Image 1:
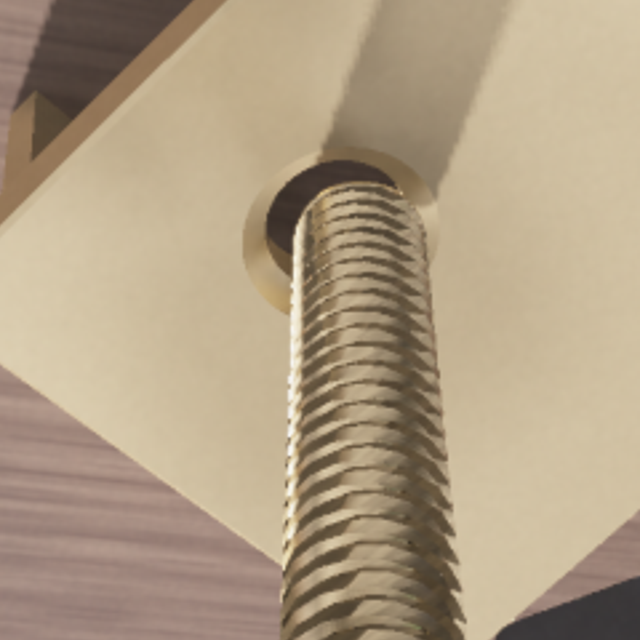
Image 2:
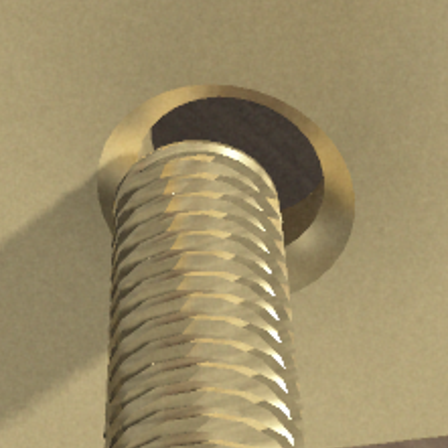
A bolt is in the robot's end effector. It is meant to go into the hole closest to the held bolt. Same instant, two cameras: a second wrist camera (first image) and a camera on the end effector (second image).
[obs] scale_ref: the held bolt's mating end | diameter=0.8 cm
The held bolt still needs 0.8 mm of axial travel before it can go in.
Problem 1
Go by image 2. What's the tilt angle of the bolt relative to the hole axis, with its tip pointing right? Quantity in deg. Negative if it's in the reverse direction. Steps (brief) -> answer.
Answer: Tip at (196, 207)
10 mm back along its center line: (200, 341)
If it were straight, that would be at (156, 341)
The difference has a component of 42.5 px right
At about 23.89 px/mm, that's 42.5 / 23.89 = 1.8 mm
Its rear end leans asin(1.8 / 10) = 10° that way, so its tip points left
Final answer: -10
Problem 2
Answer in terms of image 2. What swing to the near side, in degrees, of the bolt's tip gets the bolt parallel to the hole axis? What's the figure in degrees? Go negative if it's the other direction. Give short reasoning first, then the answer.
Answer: If it were straight, the bolt would be seen about 36° from end-on
It's seen about 34° from end-on
Its rear end leans 36 - 34 = 2° to the near side, so its tip points to the far side
Final answer: 2
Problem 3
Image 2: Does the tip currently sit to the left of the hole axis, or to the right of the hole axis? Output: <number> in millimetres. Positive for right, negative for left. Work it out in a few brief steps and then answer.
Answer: Tip at (196, 207), hole at (224, 197)
Gap along the axis ≈ 0.8 mm
Pushed straight in, it lands at (199, 197)
Its miss has a component of 23.9 px left
Scale that way ≈ 21.32 px/mm
Offset = 23.9 / 21.32 = 1.1 mm
Final answer: -1.1
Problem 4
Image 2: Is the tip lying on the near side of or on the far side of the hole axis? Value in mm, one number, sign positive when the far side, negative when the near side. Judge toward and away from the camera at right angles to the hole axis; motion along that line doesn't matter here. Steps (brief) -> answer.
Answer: Image 2: tip at (196, 207), hole at (224, 197)
Image 1: tip at (360, 233), hole at (341, 238)
Let g be the gap along the axis, d the offset away from image 2's camera, and s the offset to the right in image 2
s ≈ -1.1 mm
In image 2 it looks 0.8 mm out along the axis: 0.57 g + 0.82 d + 0.01 s = 0.8
In image 1 it looks 0.1 mm out along the axis: 0.5 g - 0.86 d - 0.05 s = 0.1
Solving: g = 0.8 mm, d = 0.4 mm
Final answer: 0.4
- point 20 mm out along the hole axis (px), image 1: (411, 436)
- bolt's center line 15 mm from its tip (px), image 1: (365, 397)
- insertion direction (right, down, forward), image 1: [-0.15, -0.36, 0.92]
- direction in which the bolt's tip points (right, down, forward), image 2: [0.01, -0.45, 0.89]
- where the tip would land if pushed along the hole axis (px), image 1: (357, 227)
